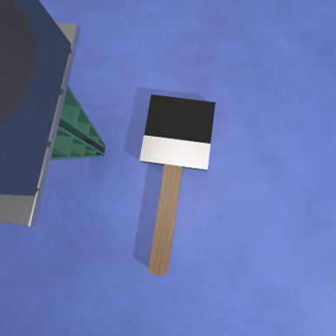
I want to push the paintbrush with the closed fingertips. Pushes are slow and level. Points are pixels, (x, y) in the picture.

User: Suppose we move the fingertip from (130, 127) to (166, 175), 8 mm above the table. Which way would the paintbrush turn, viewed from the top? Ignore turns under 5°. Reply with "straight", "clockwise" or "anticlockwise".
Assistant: anticlockwise
